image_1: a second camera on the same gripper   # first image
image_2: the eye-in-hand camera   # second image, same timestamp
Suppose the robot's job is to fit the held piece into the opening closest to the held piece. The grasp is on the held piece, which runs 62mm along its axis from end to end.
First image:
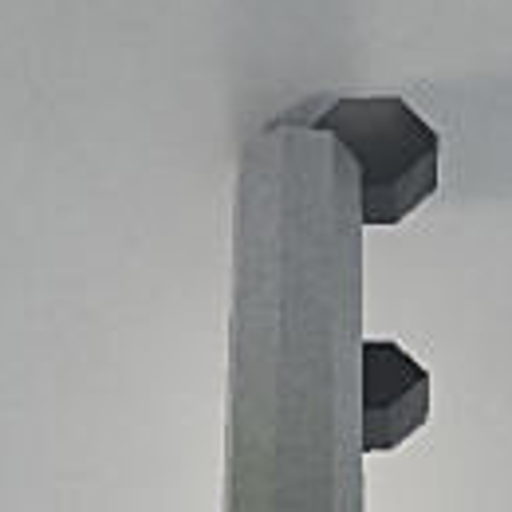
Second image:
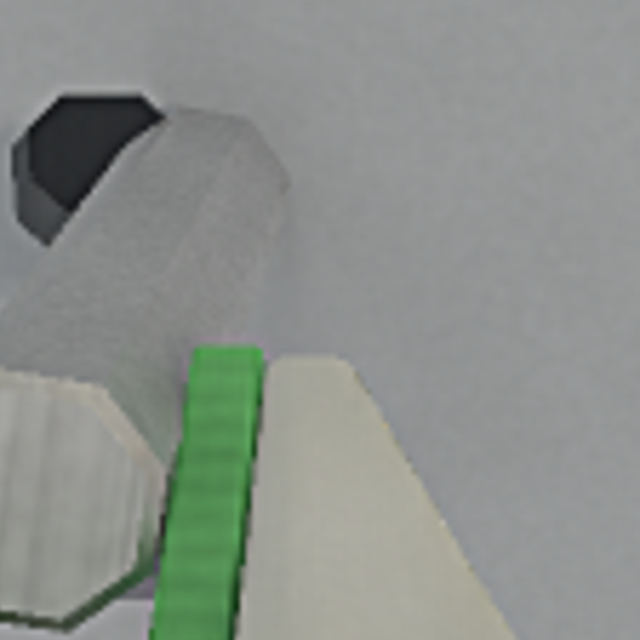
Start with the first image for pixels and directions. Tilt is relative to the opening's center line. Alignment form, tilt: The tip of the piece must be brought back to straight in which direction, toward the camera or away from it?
The tip must be brought back 12° away from the camera.
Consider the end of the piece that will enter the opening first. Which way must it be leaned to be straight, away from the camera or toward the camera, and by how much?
Away from the camera, 12°
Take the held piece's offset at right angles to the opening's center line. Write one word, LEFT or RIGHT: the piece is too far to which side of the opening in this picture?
LEFT
